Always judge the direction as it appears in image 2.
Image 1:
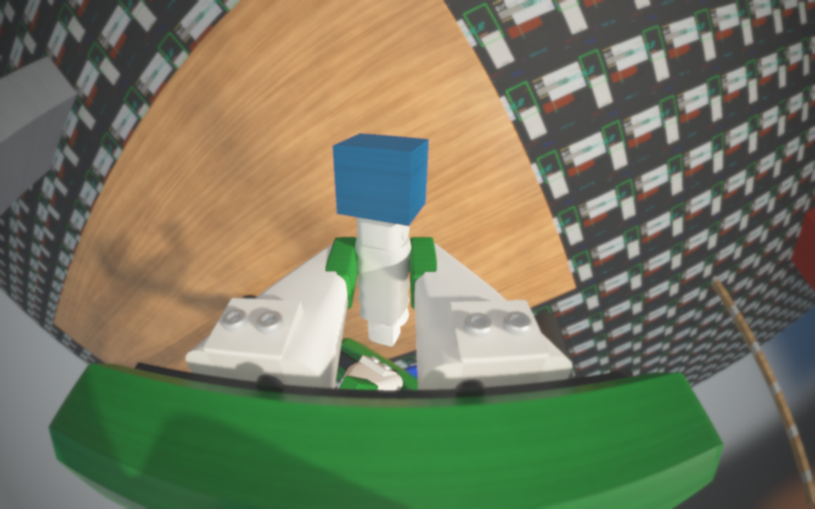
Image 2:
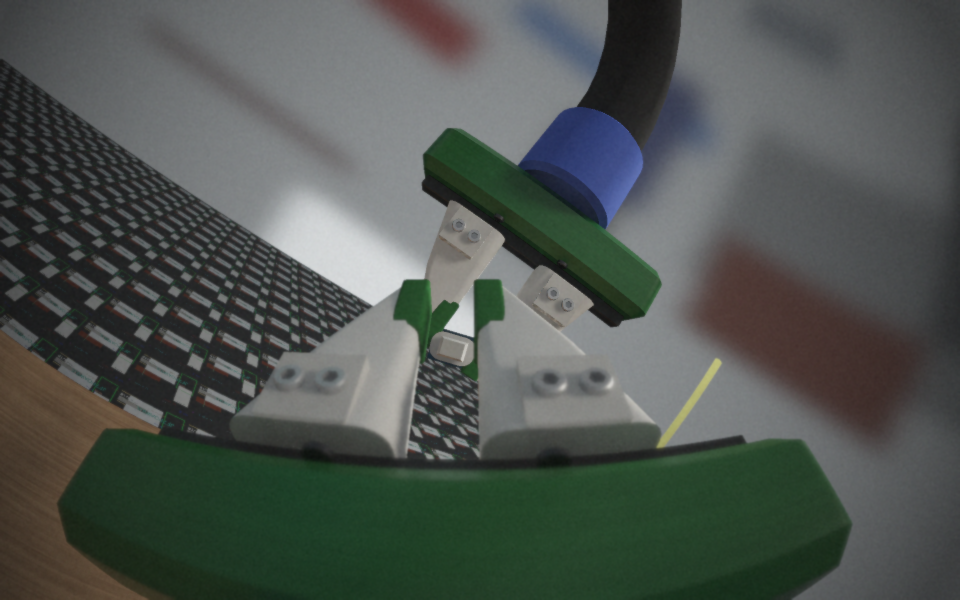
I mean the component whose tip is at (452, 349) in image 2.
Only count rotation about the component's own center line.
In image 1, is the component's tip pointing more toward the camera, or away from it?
away

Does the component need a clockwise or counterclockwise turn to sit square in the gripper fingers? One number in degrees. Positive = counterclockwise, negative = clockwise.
-20
